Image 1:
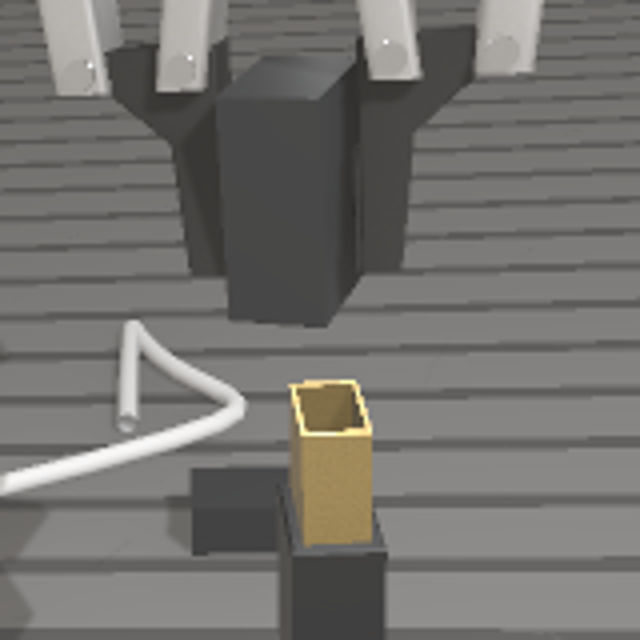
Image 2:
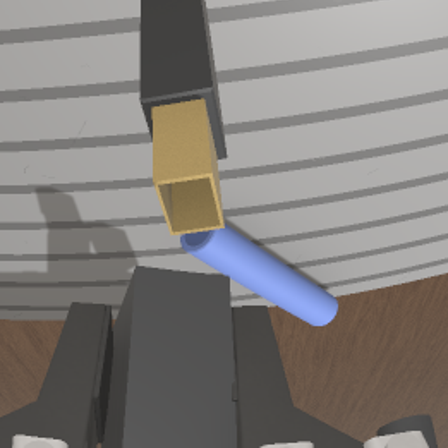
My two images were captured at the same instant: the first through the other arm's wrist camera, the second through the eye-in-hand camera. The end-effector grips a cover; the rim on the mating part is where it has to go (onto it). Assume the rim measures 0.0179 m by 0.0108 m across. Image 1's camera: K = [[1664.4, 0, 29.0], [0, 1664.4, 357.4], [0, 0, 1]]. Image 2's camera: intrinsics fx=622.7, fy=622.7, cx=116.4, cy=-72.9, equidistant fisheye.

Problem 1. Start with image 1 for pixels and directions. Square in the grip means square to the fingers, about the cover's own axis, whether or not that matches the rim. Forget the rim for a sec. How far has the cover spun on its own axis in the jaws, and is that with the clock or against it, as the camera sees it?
12 degrees with the clock

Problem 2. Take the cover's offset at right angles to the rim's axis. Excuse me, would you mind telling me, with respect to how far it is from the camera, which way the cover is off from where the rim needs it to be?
Too near the camera

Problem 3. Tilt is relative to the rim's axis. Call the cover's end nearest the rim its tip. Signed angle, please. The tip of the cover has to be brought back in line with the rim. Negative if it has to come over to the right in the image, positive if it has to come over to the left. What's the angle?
2°

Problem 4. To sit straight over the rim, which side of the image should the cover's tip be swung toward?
Left

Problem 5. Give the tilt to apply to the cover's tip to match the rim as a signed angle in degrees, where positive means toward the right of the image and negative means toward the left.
-2°

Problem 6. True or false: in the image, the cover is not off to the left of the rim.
False

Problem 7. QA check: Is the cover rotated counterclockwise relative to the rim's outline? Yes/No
No

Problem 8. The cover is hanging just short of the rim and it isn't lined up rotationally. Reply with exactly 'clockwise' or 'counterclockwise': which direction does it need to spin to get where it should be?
counterclockwise

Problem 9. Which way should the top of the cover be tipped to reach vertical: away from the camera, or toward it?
toward
